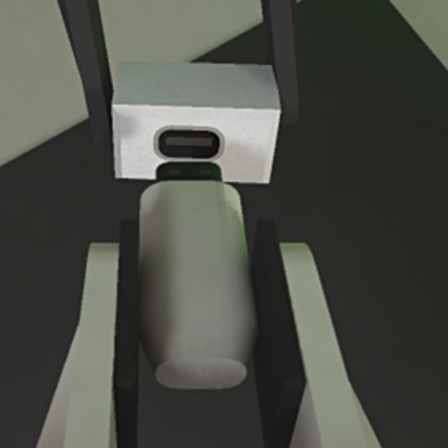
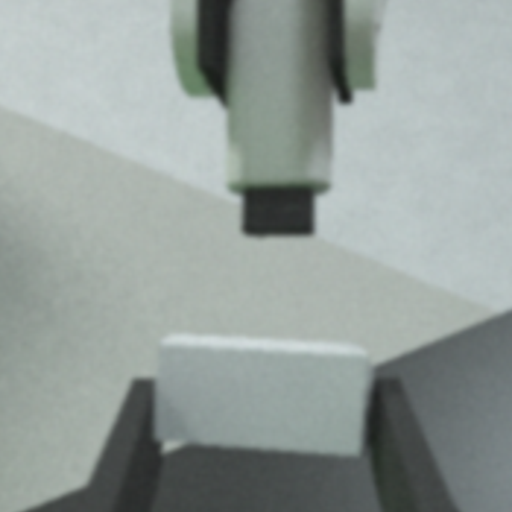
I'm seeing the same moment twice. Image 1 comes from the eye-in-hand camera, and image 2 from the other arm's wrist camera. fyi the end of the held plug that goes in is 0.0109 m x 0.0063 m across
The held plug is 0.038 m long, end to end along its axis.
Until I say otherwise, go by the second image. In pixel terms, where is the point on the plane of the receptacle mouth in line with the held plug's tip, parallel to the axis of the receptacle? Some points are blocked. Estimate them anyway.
[270, 339]
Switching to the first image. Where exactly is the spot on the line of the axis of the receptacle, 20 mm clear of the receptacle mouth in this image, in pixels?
[187, 221]
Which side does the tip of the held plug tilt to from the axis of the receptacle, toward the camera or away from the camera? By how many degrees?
2.3° away
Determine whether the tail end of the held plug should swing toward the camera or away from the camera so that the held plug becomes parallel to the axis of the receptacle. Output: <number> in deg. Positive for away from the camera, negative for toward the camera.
2.3
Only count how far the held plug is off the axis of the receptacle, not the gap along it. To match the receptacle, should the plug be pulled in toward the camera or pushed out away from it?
Pushed out
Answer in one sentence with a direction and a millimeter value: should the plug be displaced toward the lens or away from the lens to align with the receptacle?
It should be displaced 6.5 mm away from the lens.
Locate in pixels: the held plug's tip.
[188, 175]
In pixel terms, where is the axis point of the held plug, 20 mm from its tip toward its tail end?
[193, 265]
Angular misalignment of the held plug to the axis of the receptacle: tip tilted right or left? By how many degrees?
3.2° left
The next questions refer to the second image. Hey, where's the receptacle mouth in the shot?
[276, 344]
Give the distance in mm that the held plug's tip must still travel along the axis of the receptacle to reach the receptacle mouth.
15.7 mm
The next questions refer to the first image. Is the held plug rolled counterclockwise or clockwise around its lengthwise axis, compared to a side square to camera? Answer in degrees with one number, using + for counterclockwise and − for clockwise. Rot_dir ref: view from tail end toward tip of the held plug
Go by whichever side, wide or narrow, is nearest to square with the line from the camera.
-4.9
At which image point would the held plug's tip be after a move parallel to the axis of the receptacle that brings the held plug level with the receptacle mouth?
[189, 117]
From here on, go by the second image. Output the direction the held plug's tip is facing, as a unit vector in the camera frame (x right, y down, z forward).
[-0.01, 1.00, 0.00]
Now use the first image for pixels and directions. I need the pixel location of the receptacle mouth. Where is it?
[188, 144]
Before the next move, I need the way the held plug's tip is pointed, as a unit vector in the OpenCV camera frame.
[0.00, -0.65, 0.76]
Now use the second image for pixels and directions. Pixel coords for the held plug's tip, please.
[278, 233]
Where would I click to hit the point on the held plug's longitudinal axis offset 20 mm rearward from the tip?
[280, 97]
